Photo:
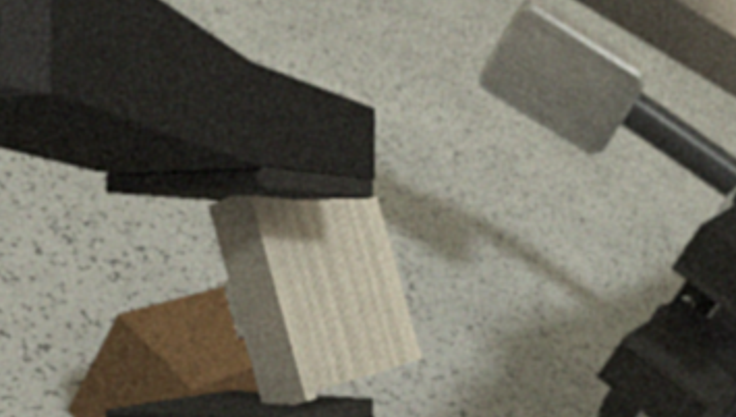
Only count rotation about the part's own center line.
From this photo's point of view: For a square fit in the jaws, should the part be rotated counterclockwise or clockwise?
Clockwise
